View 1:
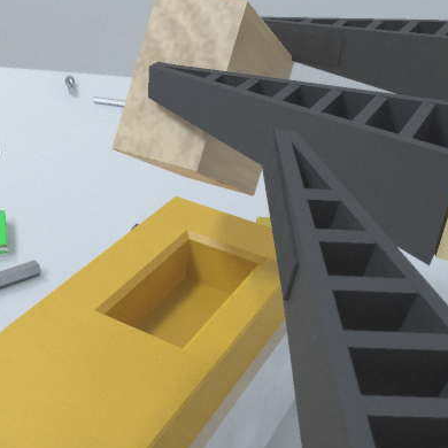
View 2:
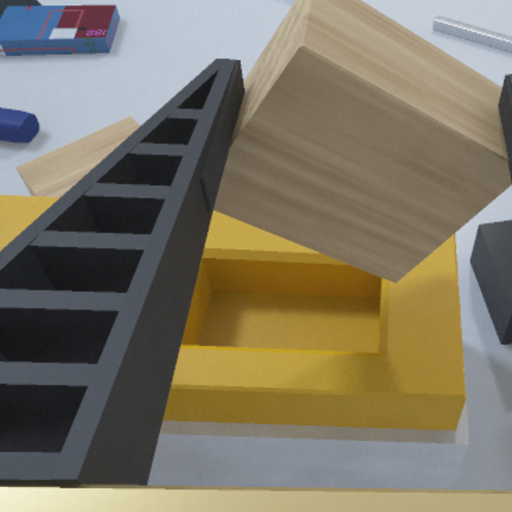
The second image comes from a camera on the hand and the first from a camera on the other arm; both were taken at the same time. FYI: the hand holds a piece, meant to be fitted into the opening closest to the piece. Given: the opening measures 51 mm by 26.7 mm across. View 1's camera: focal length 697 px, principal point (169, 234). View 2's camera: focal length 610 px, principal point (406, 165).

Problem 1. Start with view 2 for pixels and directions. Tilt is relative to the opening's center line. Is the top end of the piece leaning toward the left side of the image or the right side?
Right side
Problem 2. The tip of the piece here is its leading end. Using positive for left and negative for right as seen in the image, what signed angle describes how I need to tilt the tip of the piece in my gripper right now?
-31°
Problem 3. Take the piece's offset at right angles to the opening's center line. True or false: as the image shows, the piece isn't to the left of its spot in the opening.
True
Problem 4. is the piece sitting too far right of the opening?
yes
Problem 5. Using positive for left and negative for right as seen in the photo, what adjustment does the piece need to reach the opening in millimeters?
+7.3 mm
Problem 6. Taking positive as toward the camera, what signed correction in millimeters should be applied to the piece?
+3.9 mm
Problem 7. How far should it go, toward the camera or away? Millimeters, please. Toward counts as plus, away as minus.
+3.9 mm
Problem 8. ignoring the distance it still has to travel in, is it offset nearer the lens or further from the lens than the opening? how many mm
further from the lens, 3.9 mm
